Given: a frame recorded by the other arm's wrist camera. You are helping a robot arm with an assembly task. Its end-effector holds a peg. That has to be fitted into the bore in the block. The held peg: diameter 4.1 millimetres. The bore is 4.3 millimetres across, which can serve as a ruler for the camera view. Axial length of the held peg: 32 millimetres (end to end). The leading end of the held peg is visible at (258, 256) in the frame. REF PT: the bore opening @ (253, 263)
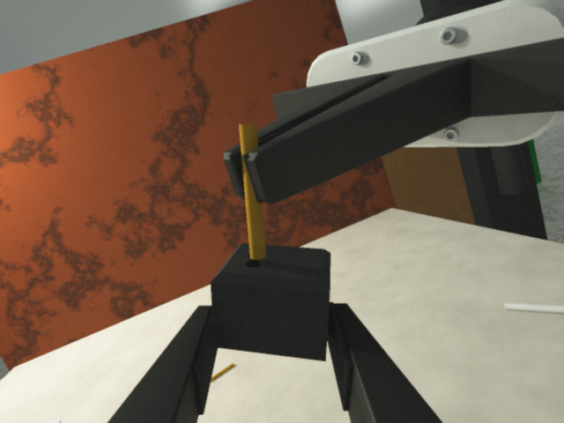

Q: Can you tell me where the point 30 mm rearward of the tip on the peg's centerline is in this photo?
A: (248, 134)
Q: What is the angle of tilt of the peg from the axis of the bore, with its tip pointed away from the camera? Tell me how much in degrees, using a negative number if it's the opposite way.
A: -4
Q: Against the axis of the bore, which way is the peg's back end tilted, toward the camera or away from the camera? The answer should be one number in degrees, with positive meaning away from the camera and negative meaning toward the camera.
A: 4
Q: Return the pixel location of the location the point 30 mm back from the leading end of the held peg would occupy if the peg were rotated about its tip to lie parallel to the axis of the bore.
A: (257, 134)
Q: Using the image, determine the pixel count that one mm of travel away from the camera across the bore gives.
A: 1.7
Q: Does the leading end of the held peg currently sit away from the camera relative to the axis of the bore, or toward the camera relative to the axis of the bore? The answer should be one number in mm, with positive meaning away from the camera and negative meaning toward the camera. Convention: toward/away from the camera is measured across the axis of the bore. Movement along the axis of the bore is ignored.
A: 1
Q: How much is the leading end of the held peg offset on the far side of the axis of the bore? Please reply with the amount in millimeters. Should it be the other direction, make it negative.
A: 1
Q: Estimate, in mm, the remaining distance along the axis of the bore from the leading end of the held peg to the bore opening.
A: 1 mm
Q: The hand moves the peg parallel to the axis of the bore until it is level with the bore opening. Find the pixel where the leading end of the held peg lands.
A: (258, 261)
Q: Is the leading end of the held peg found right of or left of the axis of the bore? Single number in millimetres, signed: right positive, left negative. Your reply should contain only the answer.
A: 1
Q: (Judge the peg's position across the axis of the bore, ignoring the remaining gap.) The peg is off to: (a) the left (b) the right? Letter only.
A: b
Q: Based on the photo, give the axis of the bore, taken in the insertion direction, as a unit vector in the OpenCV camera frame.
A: [-0.01, 0.96, 0.28]
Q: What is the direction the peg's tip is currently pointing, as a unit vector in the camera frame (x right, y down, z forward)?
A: [0.06, 0.97, 0.22]
